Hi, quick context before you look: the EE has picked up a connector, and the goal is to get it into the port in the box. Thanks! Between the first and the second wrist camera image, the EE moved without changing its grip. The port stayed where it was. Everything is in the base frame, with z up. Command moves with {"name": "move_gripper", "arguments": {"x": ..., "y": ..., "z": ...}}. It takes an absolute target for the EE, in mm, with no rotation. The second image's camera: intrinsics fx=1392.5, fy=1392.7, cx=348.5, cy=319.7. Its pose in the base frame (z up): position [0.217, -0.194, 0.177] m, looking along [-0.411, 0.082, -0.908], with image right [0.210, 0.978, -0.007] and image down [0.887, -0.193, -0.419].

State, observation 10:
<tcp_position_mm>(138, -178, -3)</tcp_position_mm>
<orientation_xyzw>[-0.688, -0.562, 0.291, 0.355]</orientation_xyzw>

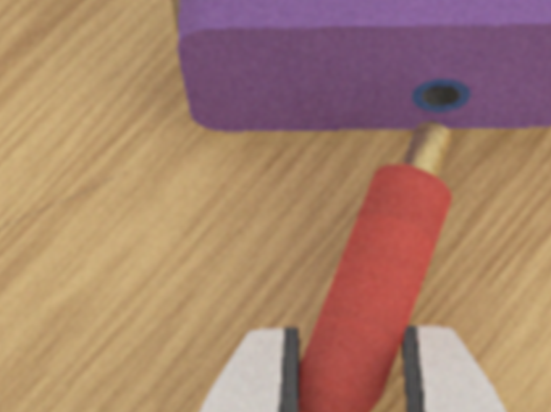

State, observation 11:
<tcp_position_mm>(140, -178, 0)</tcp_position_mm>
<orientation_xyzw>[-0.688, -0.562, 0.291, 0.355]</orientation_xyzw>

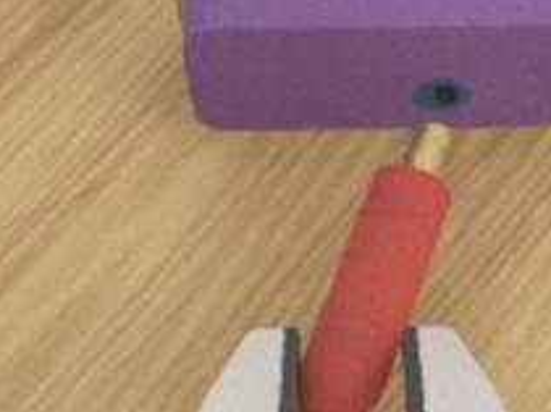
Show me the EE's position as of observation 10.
(138, -178, -3)

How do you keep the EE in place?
{"name": "move_gripper", "arguments": {"x": 140, "y": -178, "z": 0}}
